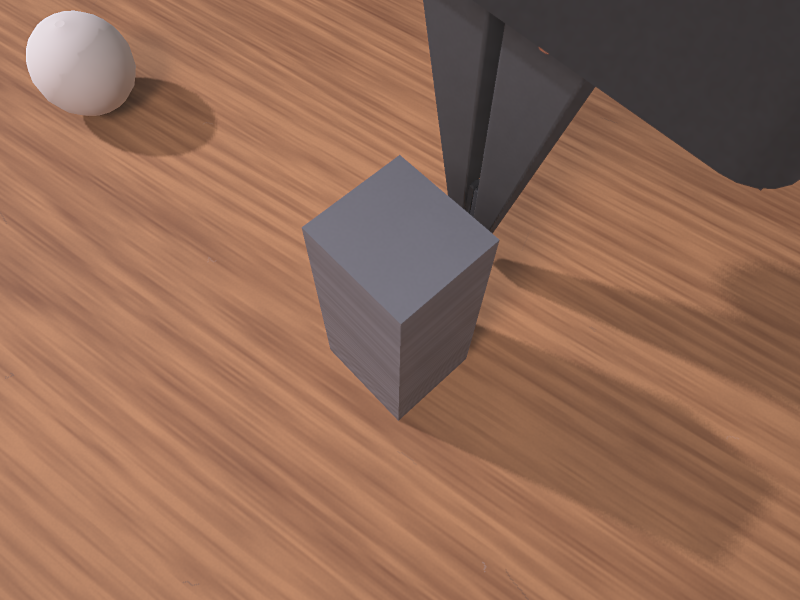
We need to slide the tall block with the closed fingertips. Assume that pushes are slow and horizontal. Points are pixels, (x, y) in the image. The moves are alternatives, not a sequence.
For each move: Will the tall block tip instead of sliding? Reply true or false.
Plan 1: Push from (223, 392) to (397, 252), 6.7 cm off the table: true
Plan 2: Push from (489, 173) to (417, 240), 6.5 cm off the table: true
